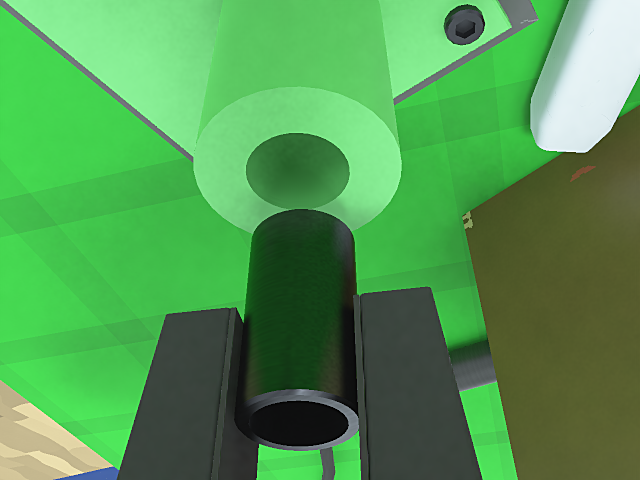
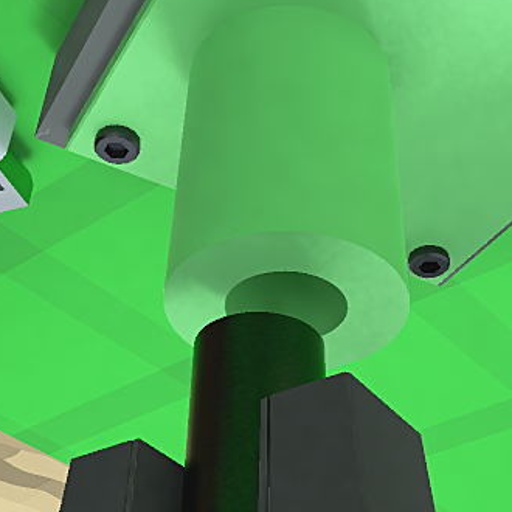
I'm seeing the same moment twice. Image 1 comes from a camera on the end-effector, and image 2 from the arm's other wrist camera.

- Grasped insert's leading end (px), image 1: [303, 245]
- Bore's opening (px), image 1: [297, 173]
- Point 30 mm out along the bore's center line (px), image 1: [292, 404]
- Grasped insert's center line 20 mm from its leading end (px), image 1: [299, 400]
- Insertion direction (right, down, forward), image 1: [-0.01, -0.75, 0.66]
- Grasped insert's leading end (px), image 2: [259, 348]
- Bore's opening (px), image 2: [286, 308]
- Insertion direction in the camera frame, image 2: [0.03, -0.72, 0.69]
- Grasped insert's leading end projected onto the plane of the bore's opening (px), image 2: [261, 283]
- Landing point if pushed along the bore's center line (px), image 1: [303, 201]
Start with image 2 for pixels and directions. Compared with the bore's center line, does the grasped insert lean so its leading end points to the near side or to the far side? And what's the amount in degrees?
0°
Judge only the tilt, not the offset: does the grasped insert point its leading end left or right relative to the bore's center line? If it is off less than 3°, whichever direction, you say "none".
none
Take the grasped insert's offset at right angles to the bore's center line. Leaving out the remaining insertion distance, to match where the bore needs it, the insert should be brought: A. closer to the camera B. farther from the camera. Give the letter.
B
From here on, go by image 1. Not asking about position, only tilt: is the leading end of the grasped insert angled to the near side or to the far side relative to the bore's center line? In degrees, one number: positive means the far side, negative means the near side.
1
